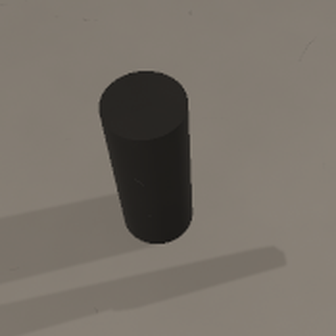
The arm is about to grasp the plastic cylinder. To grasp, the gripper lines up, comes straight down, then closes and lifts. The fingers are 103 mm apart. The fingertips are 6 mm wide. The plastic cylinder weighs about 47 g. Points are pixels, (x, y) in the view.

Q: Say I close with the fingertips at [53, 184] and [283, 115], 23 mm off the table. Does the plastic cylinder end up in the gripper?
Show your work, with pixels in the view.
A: Way in: clear.
The fingers overlap it by 48 mm from their tips.
They only catch its edge, so the first finger pushes it aside.
Answer: No
